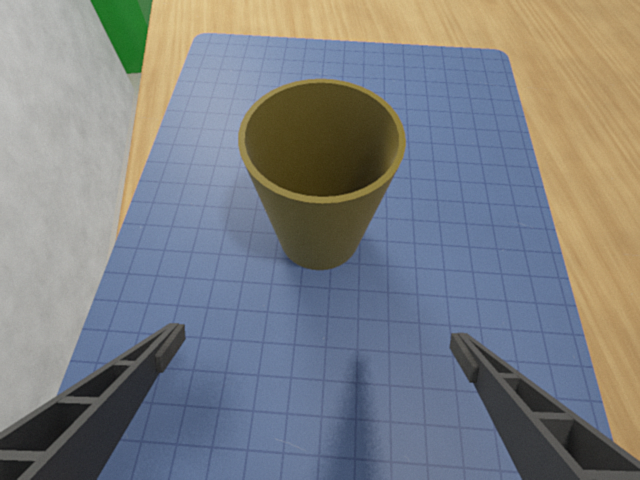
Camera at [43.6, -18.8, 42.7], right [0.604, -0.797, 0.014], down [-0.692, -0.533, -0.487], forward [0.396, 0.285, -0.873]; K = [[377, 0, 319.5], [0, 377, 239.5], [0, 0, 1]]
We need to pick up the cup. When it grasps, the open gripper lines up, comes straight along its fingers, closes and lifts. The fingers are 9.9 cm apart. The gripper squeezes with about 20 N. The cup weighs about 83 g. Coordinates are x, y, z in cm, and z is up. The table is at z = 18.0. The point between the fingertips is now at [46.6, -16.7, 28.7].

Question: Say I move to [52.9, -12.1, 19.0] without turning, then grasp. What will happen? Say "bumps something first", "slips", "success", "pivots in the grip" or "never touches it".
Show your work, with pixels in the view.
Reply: Open fingertips: [247, 259] and [389, 264]
Their height above the table: 1.0 cm
Way in: clear.
The fingers overlap it by 0.8 cm from their tips.
They meet a corner or a slope.
That's too steep for friction to hold.
Answer: slips
